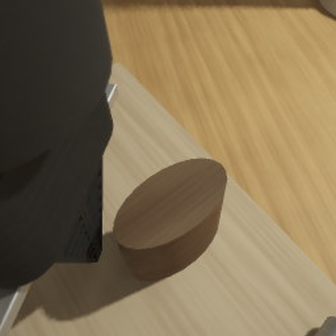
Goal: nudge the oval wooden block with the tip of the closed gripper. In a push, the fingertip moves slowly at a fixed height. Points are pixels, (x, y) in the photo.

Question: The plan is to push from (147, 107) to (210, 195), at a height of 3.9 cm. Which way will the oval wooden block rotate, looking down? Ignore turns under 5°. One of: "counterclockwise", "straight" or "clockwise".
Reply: clockwise

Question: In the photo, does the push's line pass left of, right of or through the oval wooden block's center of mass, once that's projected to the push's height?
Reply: Right of it

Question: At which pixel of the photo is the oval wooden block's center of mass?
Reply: (173, 222)

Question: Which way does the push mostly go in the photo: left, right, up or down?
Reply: down
